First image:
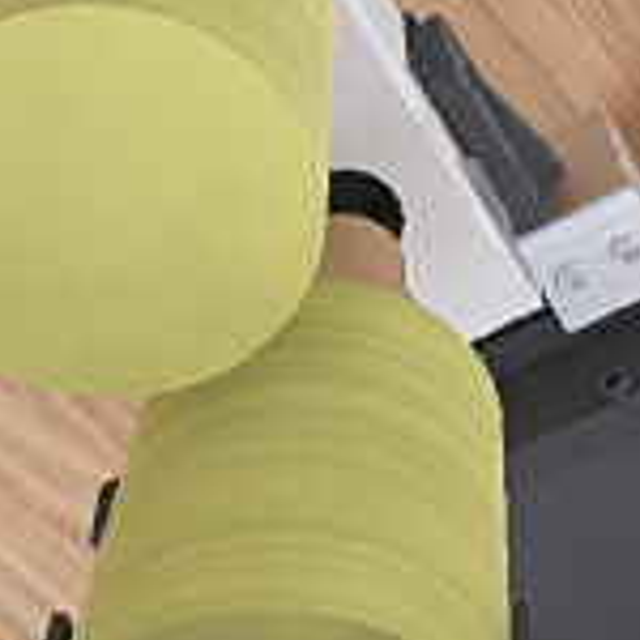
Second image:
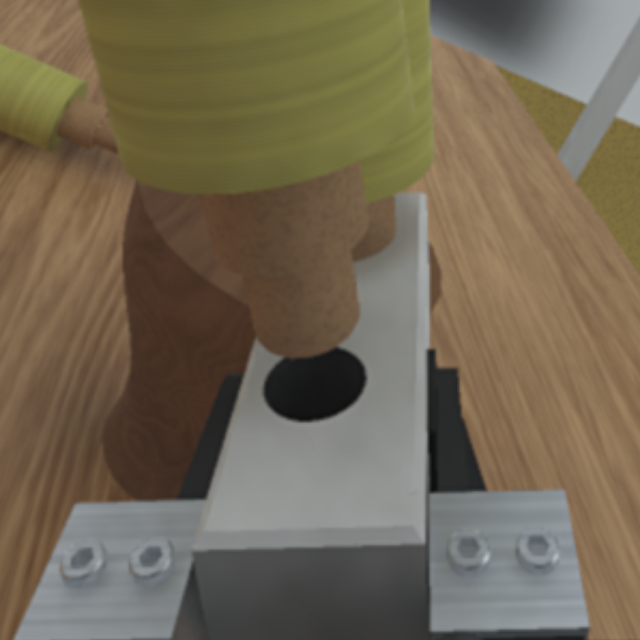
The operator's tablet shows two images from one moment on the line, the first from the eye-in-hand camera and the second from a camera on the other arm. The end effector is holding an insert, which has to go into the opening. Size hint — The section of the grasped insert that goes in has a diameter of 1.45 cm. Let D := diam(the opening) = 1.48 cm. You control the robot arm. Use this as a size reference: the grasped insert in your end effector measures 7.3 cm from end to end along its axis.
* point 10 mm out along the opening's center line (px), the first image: (344, 262)
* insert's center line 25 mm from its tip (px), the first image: (328, 394)
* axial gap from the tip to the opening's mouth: 10 mm
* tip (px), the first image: (344, 264)
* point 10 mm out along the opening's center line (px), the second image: (309, 324)
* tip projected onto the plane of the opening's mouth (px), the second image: (315, 381)
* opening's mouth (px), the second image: (315, 381)
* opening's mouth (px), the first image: (345, 221)
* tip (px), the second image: (308, 322)
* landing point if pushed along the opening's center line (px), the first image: (345, 222)
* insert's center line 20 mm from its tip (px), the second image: (285, 196)
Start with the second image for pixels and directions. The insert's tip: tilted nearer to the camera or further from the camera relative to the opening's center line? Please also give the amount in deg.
1.0° nearer
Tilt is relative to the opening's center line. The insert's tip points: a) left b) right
b
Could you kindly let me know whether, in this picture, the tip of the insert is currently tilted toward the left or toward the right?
The tip is tilted toward the right.
